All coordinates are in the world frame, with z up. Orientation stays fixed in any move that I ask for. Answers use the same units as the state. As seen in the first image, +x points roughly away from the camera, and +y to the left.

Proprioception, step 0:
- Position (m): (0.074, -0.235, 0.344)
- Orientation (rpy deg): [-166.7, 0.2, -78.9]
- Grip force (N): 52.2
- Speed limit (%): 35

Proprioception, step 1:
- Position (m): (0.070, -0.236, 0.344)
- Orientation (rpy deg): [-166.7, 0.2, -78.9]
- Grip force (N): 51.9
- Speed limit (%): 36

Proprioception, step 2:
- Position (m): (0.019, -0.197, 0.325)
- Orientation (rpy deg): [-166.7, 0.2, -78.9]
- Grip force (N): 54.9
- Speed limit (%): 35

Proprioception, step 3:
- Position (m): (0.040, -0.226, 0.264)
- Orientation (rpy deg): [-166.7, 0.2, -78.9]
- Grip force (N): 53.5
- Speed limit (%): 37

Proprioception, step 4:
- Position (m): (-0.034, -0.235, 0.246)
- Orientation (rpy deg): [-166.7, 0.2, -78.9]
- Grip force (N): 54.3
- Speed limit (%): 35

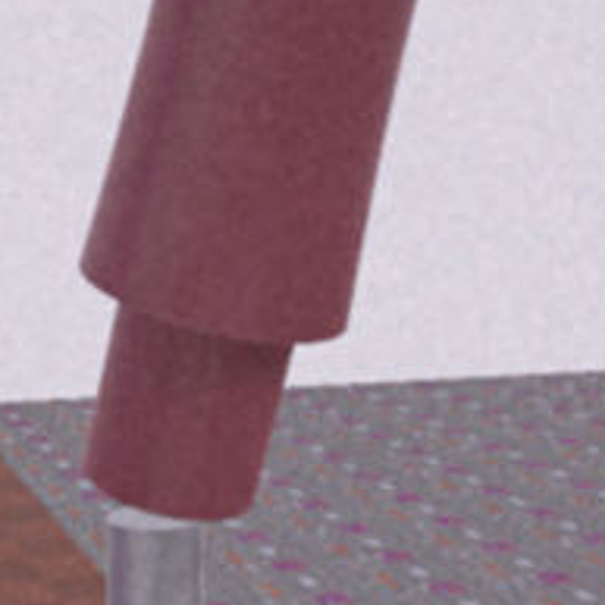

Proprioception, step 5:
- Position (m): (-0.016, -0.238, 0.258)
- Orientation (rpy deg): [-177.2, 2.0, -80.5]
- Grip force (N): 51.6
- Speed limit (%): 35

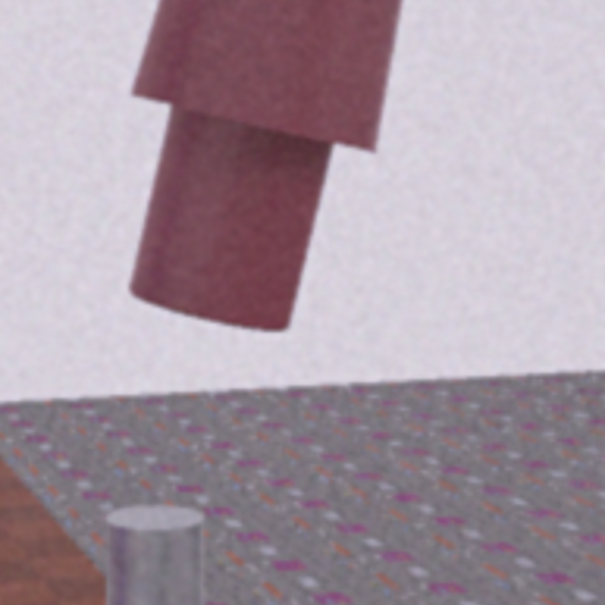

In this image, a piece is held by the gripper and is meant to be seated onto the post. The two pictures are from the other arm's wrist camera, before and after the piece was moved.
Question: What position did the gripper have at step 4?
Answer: (-0.034, -0.235, 0.246)
